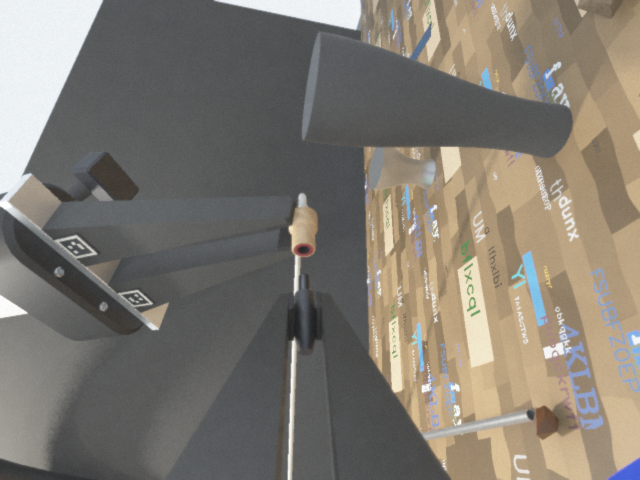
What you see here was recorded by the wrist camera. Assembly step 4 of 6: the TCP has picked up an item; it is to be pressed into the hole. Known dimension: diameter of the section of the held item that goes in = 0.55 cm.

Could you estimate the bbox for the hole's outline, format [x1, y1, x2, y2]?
[297, 245, 309, 254]
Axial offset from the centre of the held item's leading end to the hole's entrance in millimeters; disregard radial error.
7 mm
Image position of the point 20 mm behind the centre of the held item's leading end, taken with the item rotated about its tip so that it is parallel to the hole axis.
(304, 312)
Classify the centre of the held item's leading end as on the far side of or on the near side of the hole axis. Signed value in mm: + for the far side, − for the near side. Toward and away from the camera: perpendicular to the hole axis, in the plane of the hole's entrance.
10
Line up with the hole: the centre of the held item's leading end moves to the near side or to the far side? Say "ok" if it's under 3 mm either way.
near side
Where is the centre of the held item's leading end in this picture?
(304, 276)
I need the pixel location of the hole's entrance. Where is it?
(303, 250)
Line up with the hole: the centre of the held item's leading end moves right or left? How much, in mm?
0 mm
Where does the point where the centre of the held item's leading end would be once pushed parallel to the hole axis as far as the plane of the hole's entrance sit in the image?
(303, 263)
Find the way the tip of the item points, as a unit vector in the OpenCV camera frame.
[-0.04, -0.73, 0.68]
